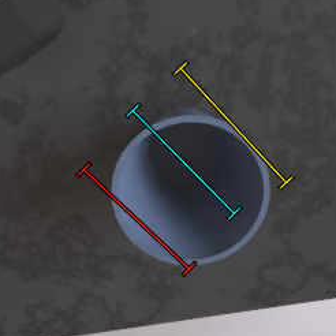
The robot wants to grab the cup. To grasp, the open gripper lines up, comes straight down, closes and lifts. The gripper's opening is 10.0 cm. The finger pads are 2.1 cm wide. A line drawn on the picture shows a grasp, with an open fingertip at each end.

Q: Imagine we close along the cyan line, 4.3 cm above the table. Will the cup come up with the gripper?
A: Yes
